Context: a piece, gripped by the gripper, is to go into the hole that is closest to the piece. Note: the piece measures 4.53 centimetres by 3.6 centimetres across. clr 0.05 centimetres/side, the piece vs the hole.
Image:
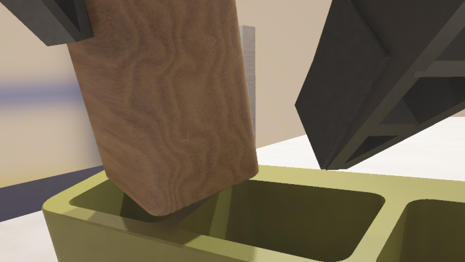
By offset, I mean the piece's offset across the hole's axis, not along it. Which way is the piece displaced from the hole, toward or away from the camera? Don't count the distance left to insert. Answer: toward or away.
toward

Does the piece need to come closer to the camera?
No.

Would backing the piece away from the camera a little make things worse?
No

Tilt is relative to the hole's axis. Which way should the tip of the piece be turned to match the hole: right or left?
Left

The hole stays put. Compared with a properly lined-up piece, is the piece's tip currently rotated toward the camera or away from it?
The tip is rotated 3° away from the camera.

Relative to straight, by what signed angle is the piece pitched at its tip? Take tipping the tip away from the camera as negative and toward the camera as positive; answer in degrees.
-3°

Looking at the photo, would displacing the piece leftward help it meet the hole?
Yes

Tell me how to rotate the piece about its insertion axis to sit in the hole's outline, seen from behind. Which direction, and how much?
Counterclockwise, 25 degrees

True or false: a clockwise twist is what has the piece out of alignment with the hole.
True

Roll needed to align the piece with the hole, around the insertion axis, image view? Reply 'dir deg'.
ccw 25
